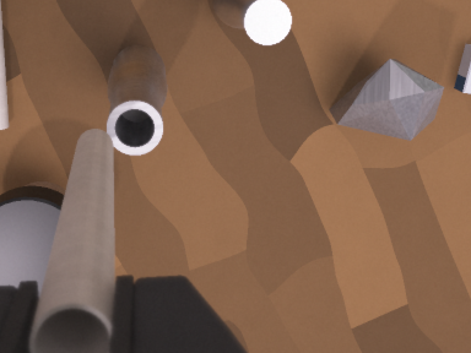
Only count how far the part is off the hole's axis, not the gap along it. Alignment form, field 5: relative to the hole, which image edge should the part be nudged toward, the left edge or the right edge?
Right edge

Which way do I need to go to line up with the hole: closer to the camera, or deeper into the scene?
Closer to the camera.

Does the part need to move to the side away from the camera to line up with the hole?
No

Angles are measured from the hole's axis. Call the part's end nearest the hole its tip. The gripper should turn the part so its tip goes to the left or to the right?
So the tip goes to the right.

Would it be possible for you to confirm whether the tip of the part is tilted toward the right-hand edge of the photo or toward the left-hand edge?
It is tilted toward the left-hand edge.

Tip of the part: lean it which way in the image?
Right

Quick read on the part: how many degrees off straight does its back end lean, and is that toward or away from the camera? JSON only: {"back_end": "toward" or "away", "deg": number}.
{"back_end": "toward", "deg": 5}

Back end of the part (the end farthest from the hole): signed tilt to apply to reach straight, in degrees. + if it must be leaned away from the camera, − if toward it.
5°

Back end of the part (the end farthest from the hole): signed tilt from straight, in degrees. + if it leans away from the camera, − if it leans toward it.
-5°
